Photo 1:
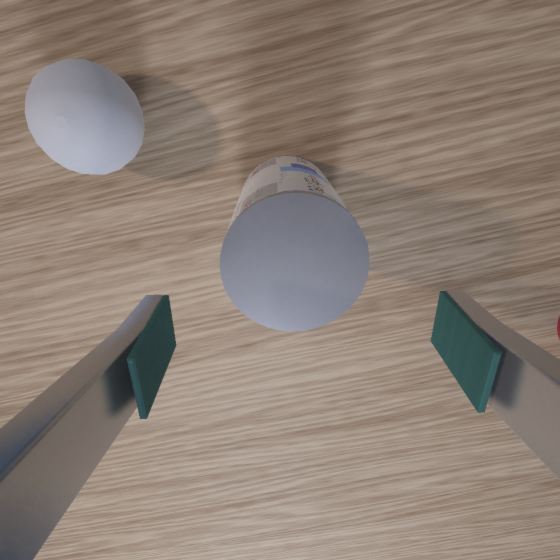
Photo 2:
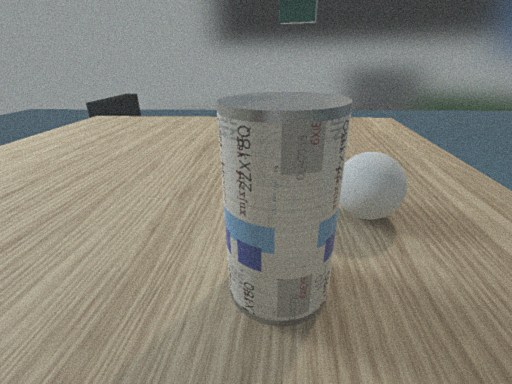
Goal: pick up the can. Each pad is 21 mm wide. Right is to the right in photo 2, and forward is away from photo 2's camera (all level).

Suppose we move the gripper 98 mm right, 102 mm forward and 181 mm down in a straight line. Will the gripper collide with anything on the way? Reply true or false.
true
